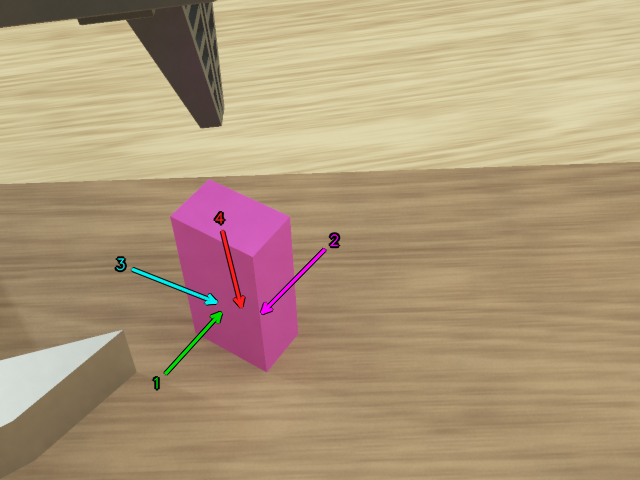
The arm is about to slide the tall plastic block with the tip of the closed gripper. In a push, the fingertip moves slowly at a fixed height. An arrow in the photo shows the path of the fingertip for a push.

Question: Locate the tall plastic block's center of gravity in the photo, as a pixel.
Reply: [239, 279]
